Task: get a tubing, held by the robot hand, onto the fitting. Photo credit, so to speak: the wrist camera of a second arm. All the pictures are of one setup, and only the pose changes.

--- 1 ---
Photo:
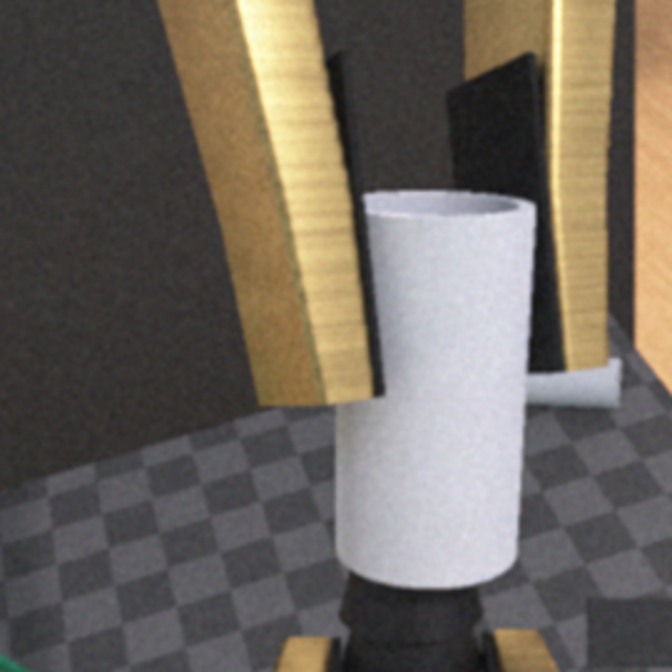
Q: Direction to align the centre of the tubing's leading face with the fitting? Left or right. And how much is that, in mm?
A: Left, 2 mm

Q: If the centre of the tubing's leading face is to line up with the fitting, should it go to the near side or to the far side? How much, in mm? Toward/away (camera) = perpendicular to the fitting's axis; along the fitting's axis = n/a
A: 0 mm

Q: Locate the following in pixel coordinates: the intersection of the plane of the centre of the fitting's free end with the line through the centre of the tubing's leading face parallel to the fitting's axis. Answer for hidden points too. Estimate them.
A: (426, 561)

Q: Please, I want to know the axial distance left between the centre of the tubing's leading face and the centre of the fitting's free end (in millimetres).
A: 1 mm

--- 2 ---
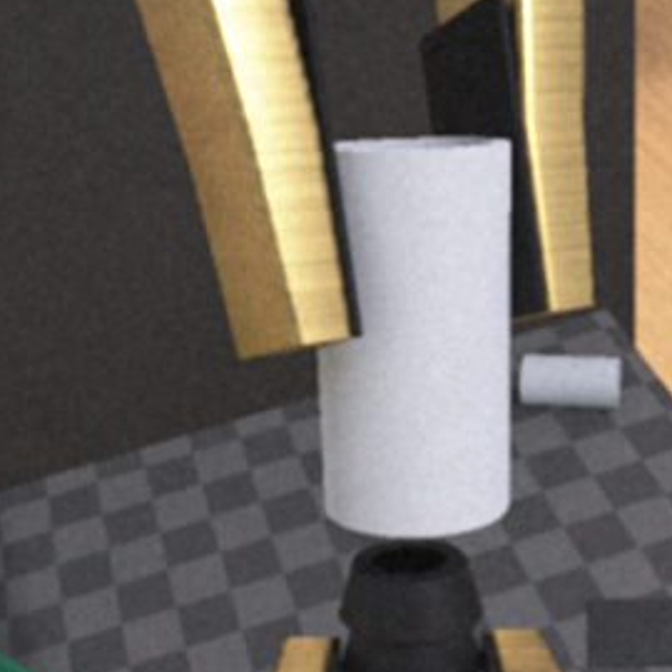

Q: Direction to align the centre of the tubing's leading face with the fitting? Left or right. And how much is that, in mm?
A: Left, 1 mm

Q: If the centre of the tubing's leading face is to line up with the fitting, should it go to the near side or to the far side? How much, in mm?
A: Far side, 2 mm

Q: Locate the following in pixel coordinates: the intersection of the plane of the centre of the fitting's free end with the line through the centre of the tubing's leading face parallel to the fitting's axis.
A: (418, 564)

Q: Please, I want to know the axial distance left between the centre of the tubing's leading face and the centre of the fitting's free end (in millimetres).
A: 7 mm

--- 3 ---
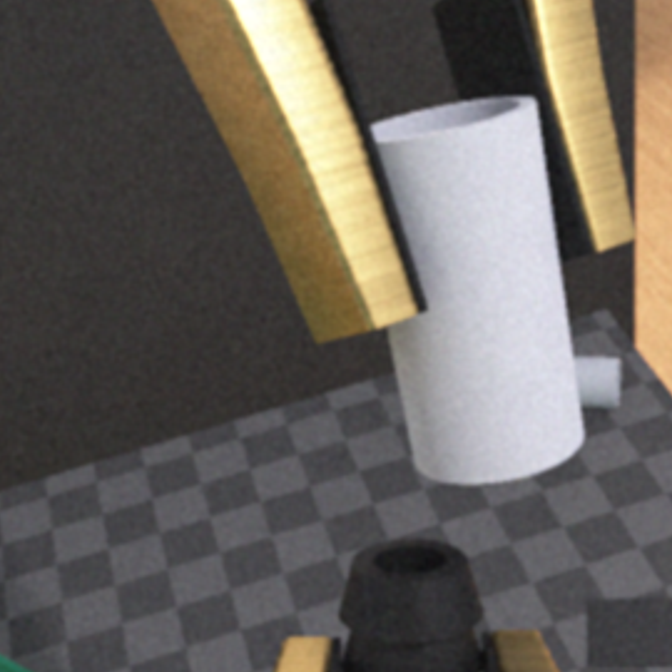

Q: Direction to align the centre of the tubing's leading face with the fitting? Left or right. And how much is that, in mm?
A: Left, 11 mm

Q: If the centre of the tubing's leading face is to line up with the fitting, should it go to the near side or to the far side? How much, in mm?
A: Near side, 11 mm

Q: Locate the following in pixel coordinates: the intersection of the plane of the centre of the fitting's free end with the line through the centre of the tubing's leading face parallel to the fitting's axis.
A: (498, 525)

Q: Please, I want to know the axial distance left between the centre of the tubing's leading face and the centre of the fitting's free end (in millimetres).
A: 10 mm

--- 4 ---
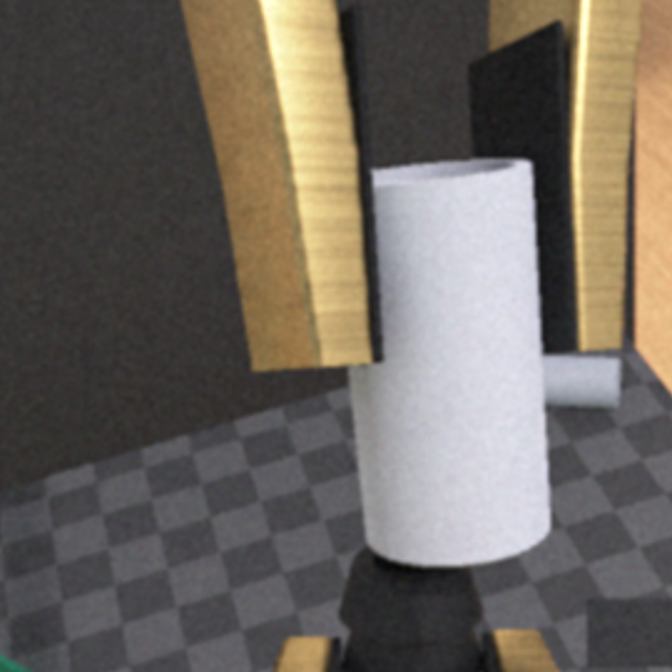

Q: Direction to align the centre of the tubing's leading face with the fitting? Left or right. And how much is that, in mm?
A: Left, 6 mm

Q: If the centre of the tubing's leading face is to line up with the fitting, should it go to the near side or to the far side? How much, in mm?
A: Far side, 3 mm

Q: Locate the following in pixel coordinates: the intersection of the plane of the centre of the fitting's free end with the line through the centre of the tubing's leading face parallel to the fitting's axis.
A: (458, 568)

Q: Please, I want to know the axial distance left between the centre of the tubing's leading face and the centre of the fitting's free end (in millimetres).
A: 5 mm

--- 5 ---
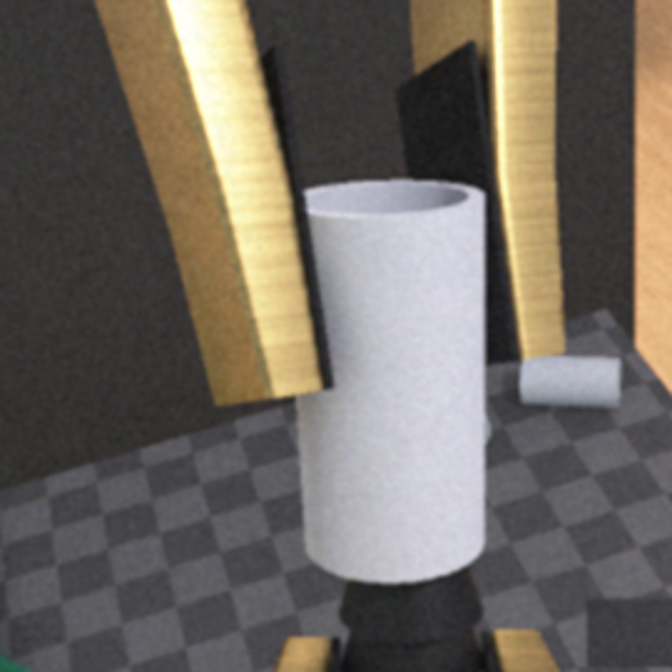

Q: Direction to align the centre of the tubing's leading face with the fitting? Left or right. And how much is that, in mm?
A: Right, 2 mm

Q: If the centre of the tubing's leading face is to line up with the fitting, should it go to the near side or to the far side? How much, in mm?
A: 0 mm

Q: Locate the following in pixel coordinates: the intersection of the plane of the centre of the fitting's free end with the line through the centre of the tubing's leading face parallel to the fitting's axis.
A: (395, 559)

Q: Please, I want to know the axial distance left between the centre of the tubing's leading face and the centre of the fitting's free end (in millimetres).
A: 2 mm

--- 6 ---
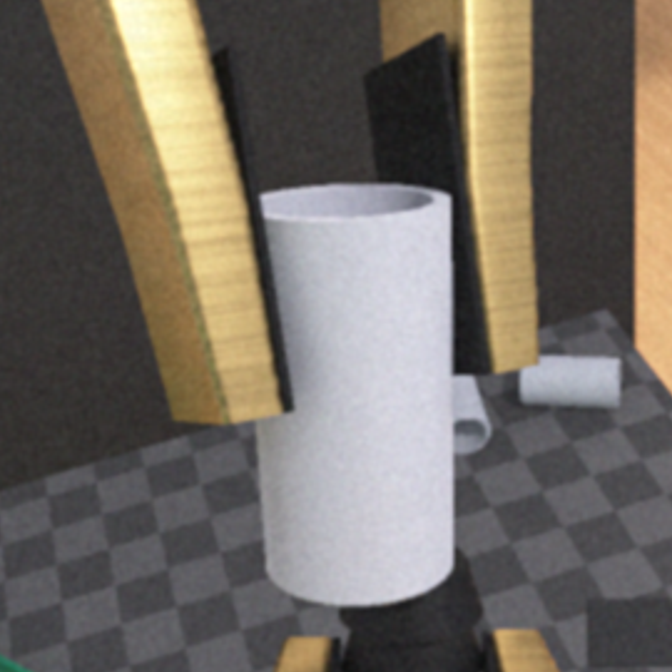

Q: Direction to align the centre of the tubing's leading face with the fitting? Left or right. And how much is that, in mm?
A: Right, 6 mm

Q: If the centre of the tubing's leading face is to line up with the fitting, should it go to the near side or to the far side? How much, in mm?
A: Far side, 6 mm

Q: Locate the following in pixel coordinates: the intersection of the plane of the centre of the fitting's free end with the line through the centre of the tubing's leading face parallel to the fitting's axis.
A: (361, 583)

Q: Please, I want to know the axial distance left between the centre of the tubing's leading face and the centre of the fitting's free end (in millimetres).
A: 2 mm

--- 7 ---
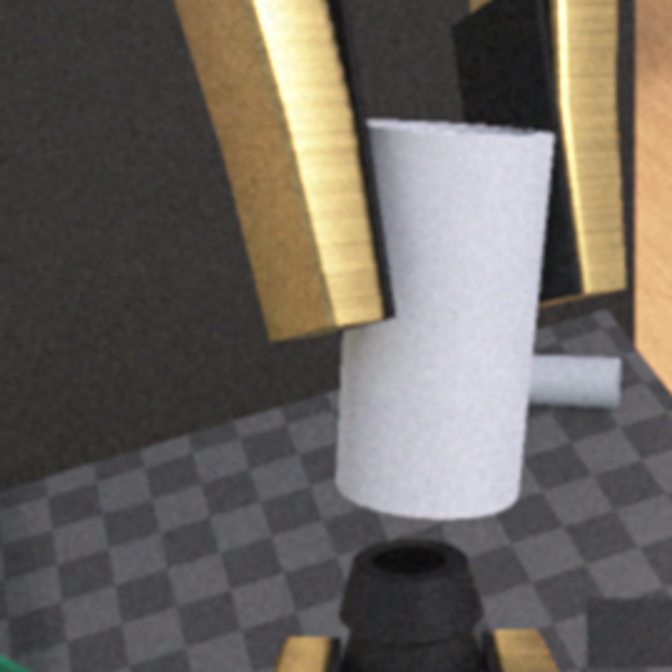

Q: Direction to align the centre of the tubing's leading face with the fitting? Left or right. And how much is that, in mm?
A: Left, 2 mm

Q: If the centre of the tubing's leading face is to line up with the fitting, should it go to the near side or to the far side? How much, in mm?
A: 0 mm

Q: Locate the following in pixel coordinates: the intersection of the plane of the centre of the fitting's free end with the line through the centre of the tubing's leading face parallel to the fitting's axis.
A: (428, 559)

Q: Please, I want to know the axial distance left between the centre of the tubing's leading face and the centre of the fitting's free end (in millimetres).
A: 9 mm

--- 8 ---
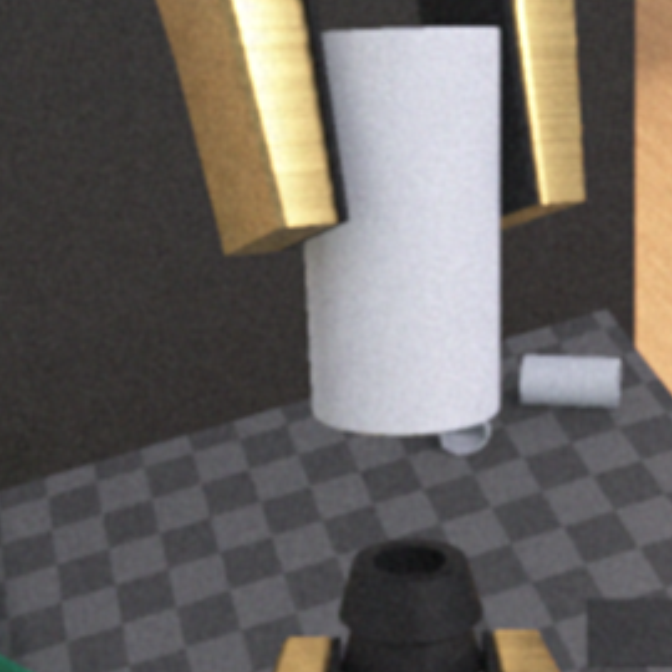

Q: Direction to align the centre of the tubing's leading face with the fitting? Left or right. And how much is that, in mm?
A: 0 mm

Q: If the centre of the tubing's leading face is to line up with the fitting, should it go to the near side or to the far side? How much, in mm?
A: 0 mm

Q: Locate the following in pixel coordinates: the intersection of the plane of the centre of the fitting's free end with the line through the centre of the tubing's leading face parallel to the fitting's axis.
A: (409, 559)

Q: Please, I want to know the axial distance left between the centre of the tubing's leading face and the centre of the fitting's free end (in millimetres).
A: 18 mm
